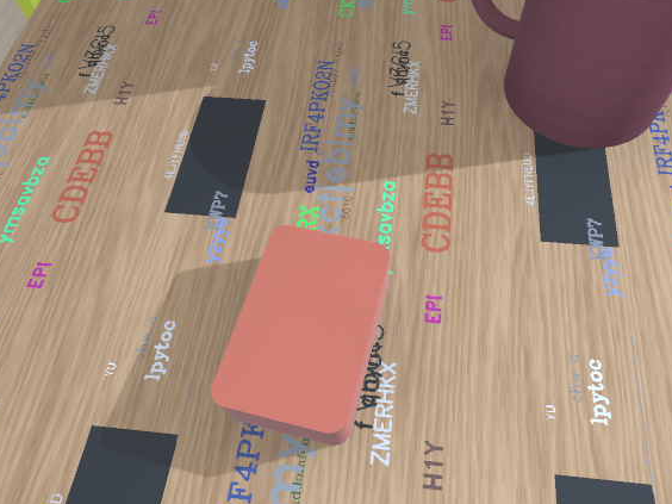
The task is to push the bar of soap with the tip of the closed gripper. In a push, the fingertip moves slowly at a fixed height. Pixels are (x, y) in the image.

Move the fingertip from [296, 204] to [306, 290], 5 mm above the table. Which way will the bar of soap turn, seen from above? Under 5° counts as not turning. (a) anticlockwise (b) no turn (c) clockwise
b
